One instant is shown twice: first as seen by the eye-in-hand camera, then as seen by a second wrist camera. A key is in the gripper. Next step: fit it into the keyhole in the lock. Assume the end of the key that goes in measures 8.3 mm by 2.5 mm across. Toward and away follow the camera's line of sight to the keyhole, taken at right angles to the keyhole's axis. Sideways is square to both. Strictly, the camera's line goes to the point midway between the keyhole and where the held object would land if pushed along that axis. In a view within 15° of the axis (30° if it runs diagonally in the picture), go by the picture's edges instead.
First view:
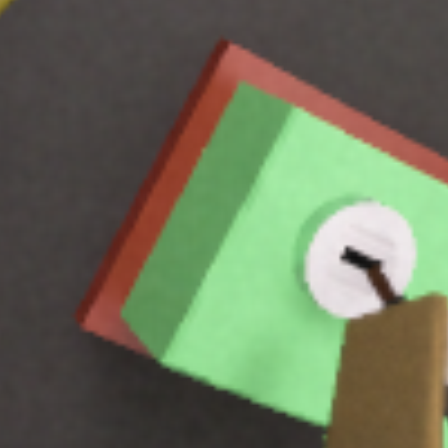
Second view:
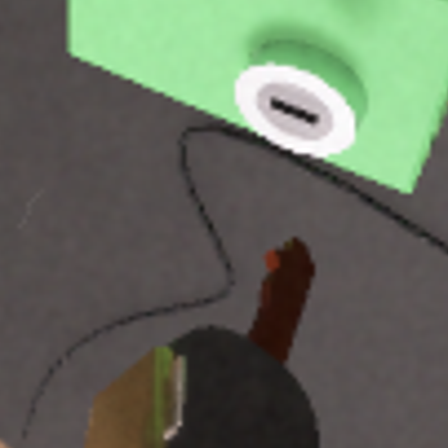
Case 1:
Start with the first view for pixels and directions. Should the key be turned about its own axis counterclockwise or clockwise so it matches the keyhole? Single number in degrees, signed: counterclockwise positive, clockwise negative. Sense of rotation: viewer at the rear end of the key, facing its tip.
+32
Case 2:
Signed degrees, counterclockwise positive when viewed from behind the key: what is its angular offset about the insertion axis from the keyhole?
-32
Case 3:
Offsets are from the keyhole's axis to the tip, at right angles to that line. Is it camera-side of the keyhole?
Yes.
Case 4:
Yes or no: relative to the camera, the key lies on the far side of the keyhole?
No
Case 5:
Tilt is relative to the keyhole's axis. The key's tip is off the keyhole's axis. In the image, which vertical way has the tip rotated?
Up
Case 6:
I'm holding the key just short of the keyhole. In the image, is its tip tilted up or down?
Up
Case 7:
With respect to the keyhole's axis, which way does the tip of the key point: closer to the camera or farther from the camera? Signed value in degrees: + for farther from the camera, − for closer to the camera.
+6
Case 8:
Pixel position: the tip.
[377, 280]
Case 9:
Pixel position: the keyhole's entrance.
[361, 261]
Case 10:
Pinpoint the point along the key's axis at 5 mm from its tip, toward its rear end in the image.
[385, 293]
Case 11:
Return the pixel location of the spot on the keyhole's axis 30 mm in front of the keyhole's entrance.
[444, 313]
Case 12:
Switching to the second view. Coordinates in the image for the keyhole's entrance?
[294, 111]
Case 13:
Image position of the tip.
[295, 244]
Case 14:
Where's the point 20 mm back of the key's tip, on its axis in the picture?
[263, 338]
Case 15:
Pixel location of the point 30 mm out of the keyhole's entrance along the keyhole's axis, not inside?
[219, 247]
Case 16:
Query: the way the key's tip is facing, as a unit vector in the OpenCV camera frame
[0.27, -0.50, 0.82]
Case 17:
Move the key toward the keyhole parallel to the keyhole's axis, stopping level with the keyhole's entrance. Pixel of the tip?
[351, 134]
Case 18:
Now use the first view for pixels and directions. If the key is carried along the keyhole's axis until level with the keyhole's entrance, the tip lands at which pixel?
[316, 239]
